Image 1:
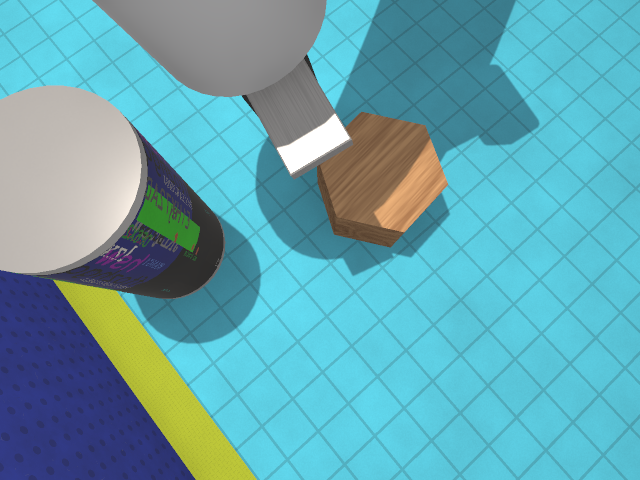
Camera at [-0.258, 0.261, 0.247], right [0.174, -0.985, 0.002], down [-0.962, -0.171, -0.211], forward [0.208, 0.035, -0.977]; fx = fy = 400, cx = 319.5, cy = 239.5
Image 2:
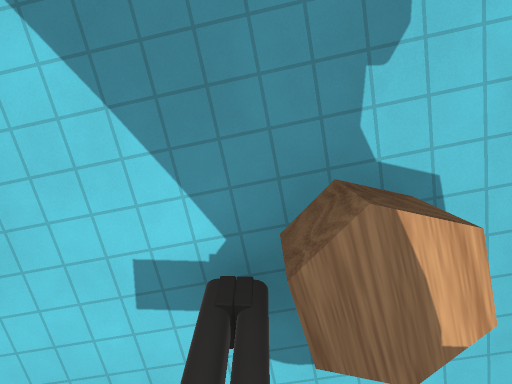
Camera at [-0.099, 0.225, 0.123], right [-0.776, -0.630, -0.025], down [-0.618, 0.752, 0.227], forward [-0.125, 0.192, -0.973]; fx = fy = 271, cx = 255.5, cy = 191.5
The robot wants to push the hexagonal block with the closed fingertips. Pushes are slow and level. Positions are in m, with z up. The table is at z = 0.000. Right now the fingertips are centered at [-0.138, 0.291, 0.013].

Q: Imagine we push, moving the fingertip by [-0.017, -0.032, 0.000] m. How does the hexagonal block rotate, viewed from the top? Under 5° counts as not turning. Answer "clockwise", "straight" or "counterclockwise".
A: straight
